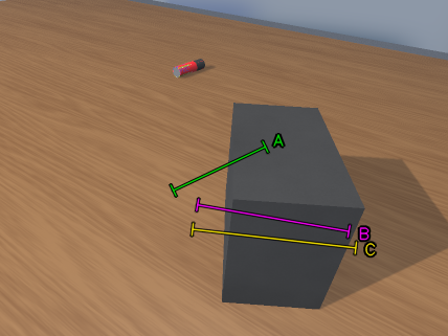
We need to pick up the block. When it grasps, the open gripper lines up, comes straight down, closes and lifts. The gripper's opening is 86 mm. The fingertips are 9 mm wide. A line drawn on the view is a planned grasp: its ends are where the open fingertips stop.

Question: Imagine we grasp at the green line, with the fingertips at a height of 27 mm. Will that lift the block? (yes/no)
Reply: no
